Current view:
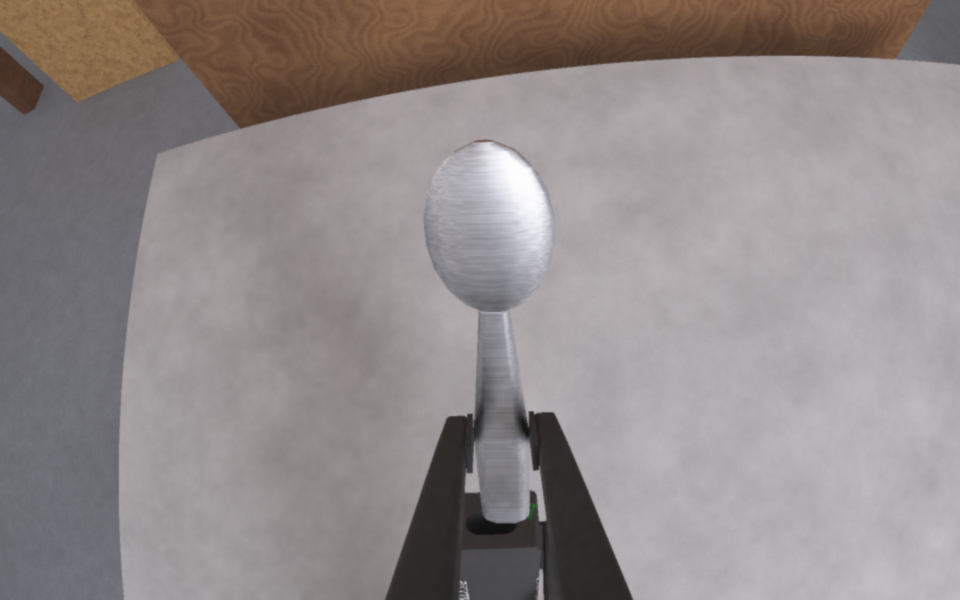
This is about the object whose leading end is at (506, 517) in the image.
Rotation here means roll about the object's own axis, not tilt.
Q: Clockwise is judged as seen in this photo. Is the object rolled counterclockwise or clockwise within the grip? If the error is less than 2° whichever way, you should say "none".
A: Clockwise
